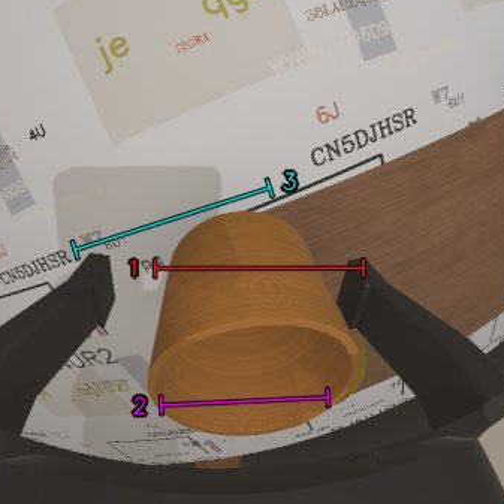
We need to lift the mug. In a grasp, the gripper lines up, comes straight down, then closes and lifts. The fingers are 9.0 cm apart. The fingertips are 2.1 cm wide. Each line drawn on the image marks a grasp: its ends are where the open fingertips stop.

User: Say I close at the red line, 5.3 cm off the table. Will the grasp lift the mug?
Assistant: No.
